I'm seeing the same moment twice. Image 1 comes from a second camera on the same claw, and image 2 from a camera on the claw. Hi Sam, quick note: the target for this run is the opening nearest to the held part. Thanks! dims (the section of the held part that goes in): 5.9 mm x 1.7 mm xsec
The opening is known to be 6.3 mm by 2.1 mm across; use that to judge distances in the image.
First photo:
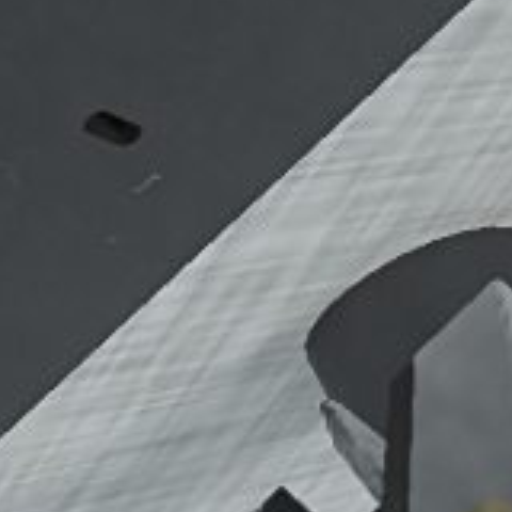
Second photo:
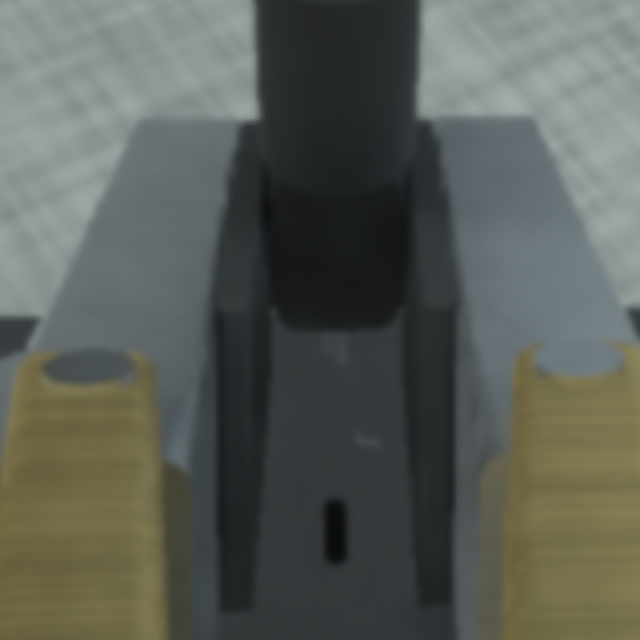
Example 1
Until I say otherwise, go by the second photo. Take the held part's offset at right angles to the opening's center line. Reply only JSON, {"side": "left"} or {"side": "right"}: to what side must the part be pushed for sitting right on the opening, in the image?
{"side": "right"}

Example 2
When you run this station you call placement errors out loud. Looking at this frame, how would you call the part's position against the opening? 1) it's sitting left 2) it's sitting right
1

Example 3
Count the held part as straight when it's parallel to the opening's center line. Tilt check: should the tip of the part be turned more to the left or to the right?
left

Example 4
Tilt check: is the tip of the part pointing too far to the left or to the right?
right

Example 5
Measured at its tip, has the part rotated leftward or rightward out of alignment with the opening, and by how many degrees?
Rightward, 2°

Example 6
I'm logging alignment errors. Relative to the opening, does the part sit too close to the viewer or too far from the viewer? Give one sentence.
It sits too far from the viewer.

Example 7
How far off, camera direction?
0.9 mm too far from the camera.
